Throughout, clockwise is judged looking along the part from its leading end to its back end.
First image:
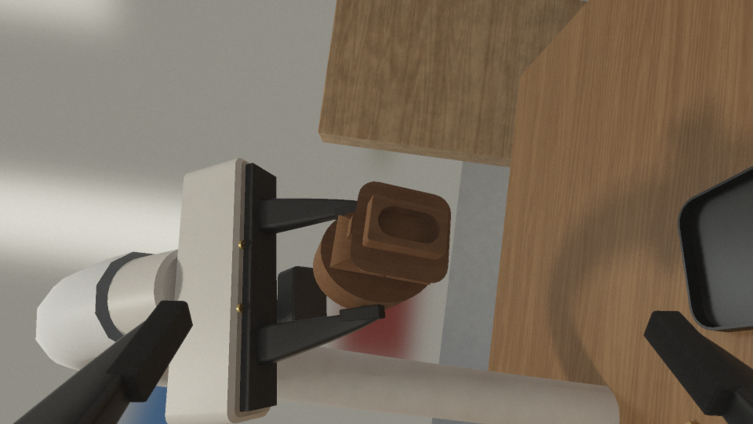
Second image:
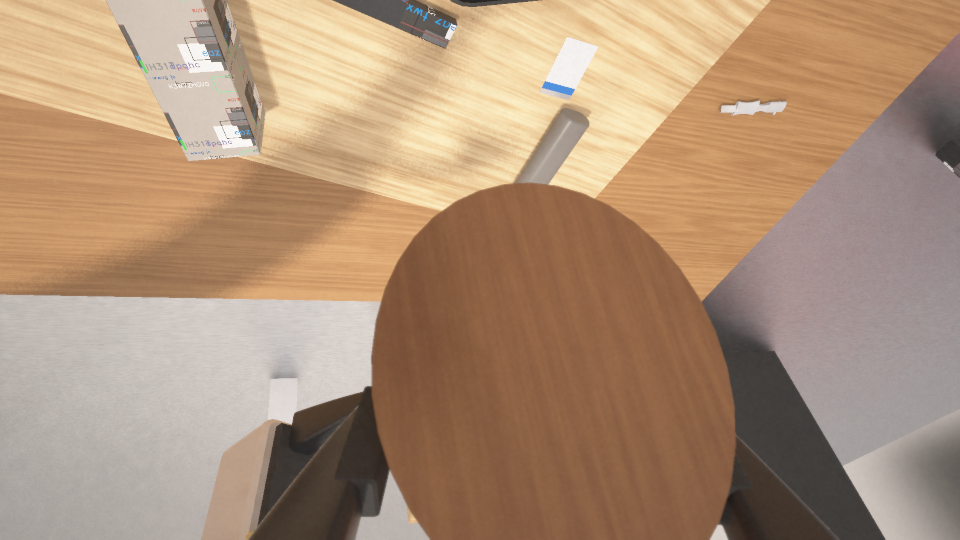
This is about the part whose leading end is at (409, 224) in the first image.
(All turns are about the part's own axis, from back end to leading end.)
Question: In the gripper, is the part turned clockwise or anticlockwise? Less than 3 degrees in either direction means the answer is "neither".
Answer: Clockwise
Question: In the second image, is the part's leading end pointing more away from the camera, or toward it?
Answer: Away
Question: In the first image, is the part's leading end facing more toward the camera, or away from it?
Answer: Toward
